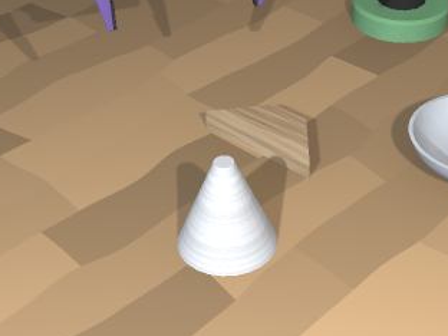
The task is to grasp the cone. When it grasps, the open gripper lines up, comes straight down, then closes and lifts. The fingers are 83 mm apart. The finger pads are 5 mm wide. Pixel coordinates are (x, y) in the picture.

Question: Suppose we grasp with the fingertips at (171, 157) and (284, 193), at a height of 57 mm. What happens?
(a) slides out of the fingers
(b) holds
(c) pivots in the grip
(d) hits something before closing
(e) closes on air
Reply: b
